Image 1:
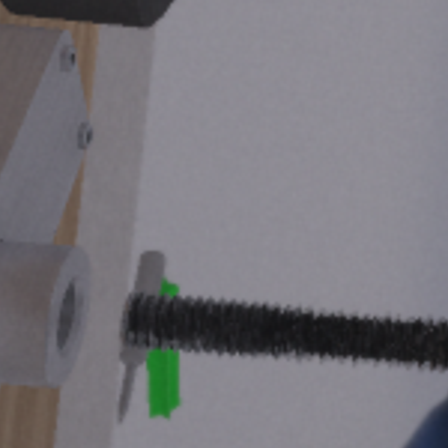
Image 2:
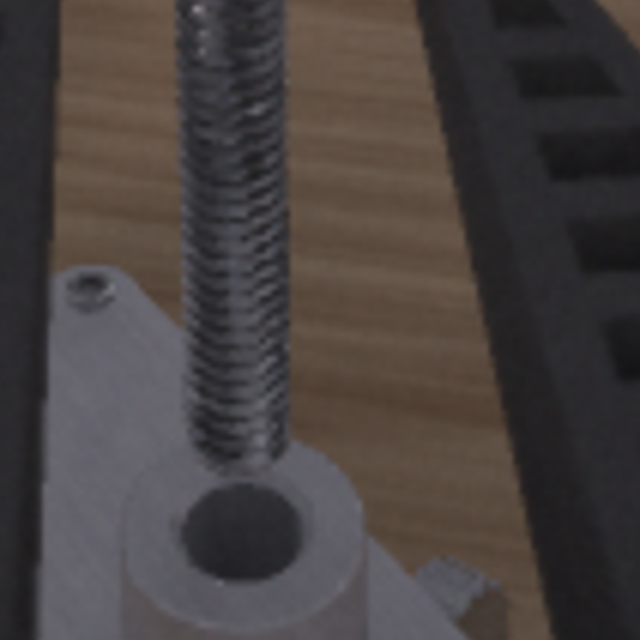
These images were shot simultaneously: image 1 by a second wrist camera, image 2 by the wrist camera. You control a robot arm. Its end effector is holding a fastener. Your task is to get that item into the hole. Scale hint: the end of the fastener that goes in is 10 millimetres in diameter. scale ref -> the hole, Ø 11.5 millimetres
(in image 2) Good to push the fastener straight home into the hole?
Yes. It's lined up and straight, so push it straight in.
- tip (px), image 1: [127, 319]
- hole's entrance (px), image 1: [70, 316]
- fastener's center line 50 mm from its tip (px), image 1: [422, 343]
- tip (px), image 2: [238, 437]
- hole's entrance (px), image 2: [242, 522]
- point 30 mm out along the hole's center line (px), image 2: [237, 247]
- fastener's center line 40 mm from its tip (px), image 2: [231, 56]
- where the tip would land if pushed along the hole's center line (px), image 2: [239, 521]
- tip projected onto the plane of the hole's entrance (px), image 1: [71, 314]
